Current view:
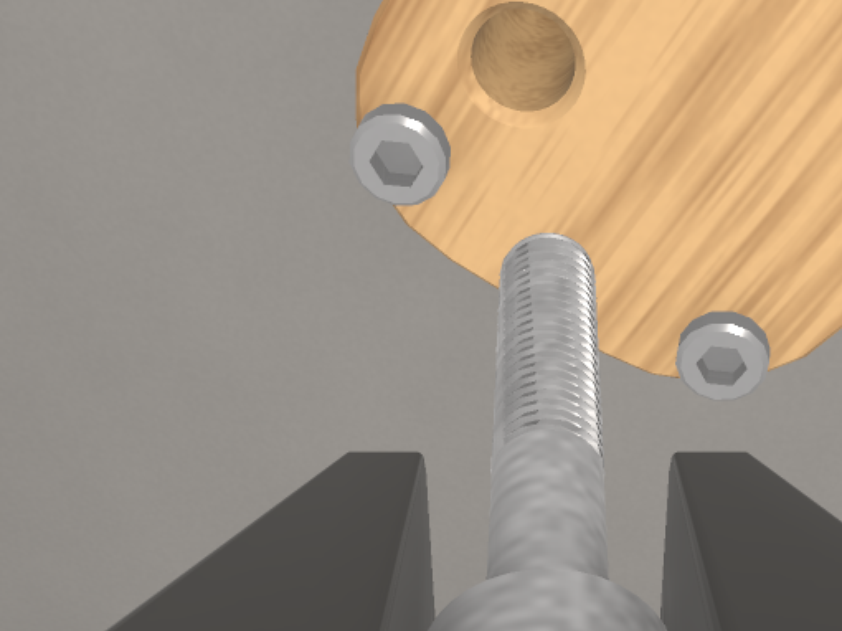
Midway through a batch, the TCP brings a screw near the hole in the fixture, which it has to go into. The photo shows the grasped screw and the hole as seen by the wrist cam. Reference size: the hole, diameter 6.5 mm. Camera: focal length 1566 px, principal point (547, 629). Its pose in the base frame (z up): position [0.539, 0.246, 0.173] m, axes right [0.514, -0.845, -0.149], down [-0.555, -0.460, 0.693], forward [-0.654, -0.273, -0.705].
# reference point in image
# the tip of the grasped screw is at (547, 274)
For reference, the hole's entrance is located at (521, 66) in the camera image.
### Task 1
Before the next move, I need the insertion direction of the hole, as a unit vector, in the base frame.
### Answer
[0.00, 0.00, -1.00]

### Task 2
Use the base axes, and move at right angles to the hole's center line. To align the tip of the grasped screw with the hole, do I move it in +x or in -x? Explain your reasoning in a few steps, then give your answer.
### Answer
Move right ≈ -5.0 mm, along [0.25, -0.97, 0.00]
Move away from the camera ≈ 0.0 mm, along [-0.97, -0.25, 0.00]
x: -5.0 × 0.25 + 0.0 × -0.97 = -1.2 mm
Answer: -x

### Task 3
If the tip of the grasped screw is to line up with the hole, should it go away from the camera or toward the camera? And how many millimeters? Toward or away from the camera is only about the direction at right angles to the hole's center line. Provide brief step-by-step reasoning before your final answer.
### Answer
Tip at (547, 274), hole at (521, 66)
Gap along the axis ≈ 20.7 mm
Pushed straight in, it lands at (597, 94)
Its miss has a component of 0.1 px away from the camera
Scale that way ≈ 15.43 px/mm
Offset = 0.1 / 15.43 = 0.0 mm
Answer: 0.0 mm

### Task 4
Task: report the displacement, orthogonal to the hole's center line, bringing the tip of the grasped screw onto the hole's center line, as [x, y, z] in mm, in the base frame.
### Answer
[-1.2, 4.8, 0.0]

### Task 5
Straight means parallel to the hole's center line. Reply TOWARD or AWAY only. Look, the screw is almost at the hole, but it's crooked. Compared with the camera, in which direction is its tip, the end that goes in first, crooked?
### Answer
AWAY

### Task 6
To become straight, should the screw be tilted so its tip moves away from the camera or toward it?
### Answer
It should be tilted so its tip moves toward the camera.

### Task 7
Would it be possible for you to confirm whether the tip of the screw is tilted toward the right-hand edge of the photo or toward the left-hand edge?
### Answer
It is tilted toward the left-hand edge.

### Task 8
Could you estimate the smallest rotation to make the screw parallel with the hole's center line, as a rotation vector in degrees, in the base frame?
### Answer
[-5, -8, 0]
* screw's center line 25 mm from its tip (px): (547, 571)
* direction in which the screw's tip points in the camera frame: [0.00, -0.65, 0.76]
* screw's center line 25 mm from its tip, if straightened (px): (456, 600)
